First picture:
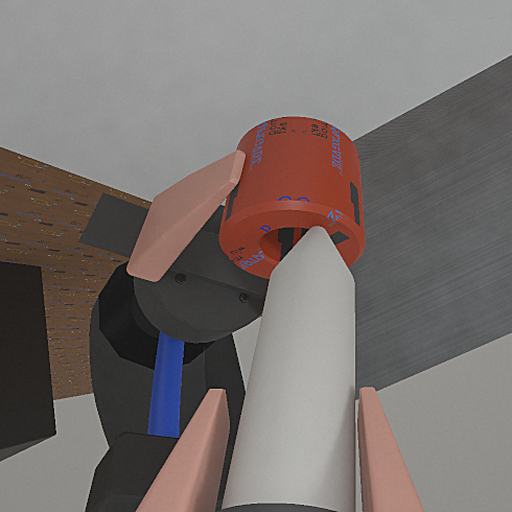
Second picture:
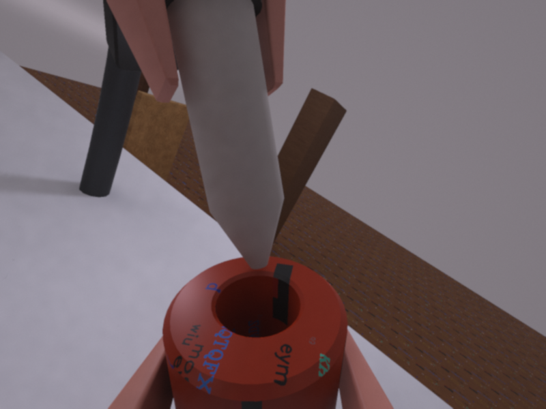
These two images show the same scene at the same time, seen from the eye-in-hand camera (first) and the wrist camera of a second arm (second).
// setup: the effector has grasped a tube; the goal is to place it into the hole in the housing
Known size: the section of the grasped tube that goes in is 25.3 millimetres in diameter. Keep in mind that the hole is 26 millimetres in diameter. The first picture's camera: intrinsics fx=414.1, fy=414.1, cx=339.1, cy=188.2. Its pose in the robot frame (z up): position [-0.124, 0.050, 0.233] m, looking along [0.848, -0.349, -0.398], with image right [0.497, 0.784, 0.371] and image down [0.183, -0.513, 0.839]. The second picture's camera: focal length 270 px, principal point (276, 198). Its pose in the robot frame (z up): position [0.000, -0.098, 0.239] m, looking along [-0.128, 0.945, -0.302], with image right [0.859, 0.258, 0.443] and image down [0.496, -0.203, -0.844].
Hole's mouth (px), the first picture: (295, 249)
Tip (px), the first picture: (317, 233)
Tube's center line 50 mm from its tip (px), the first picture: (303, 371)
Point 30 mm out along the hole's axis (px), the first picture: (290, 329)
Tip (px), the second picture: (258, 264)
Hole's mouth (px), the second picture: (258, 299)
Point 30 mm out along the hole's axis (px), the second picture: (257, 209)
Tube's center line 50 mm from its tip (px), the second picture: (231, 121)
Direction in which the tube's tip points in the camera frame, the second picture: [0.16, 0.97, 0.21]
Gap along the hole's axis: 1.6 mm
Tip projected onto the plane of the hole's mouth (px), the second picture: (258, 268)
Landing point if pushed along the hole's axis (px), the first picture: (317, 229)
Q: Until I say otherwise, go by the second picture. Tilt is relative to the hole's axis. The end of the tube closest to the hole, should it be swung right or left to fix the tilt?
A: It should be swung left.
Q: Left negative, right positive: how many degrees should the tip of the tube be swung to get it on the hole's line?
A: -10°
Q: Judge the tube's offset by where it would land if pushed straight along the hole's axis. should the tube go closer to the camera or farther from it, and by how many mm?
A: closer to the camera, 15.4 mm
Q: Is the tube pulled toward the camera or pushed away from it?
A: pushed
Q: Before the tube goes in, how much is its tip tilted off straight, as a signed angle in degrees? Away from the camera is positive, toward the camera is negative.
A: -10°
